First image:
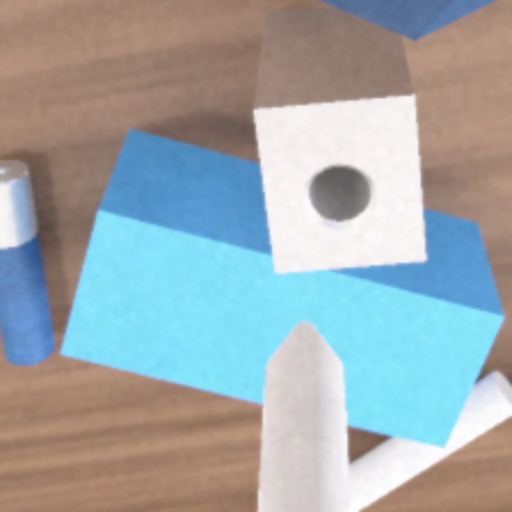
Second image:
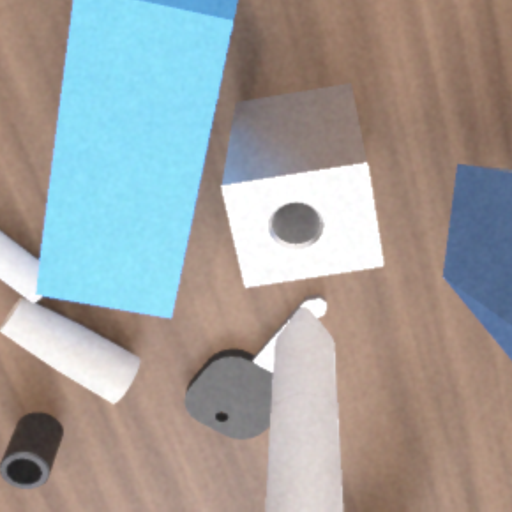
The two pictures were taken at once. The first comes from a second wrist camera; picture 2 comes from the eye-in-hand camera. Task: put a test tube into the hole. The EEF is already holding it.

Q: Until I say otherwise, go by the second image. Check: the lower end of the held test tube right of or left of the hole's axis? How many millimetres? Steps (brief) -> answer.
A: Tip at x=304, y=312, hole at x=296, y=225
Gap along the axis ≈ 35.0 mm
Pushed straight in, it lands at x=301, y=203
Its miss has a component of 5.7 px right
Scale that way ≈ 4.87 px/mm
Offset = 5.7 / 4.87 = 1.2 mm
So: 1.2 mm right

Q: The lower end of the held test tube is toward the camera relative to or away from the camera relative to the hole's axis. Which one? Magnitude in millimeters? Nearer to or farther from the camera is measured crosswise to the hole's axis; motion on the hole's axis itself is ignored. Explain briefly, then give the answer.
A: The second image: tip at x=304, y=312, hole at x=296, y=225
The first image: tip at x=304, y=328, hole at x=339, y=197
Let g be the gap along the axis, d the offset away from the second image's camera, and s the offset to the right in the second image
s ≈ 1.2 mm
In the second image it looks 13.9 mm out along the axis: 0.53 g + 0.85 d - 0.01 s = 13.9
In the first image it looks -5.2 mm across the axis (right is positive): 0.99 d + 0.1 s = -5.2
Solving: g = 34.9 mm, d = -5.4 mm
So: 5.4 mm toward

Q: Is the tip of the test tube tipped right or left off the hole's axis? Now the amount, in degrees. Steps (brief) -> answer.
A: Tip at x=304, y=312
30 mm back along its center line: x=304, y=464
If it were straight, that would be at x=308, y=463
The difference has a component of 4.3 px left
At about 7.86 px/mm, that's 4.3 / 7.86 = 0.5 mm
Its back end leans asin(0.5 / 30) = 1° that way, so its tip points right
So: 1 degree right

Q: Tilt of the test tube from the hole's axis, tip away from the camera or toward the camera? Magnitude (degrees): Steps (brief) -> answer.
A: If it were straight, the test tube would be seen about 38° from end-on
It's seen about 38° from end-on
Its back end leans 38 - 38 = 0°
So: 0 degrees

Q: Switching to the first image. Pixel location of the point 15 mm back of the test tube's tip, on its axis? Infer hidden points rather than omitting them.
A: x=304, y=414

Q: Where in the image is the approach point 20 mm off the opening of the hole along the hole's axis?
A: x=343, y=269

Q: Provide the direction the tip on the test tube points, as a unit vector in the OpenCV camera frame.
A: [0.00, -0.37, 0.93]

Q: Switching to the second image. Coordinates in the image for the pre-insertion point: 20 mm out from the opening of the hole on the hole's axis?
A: x=296, y=284

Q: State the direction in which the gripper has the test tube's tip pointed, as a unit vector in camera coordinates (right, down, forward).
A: [0.00, -0.37, 0.93]

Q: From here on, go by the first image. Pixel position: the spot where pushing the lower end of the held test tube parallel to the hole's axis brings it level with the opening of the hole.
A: x=306, y=189
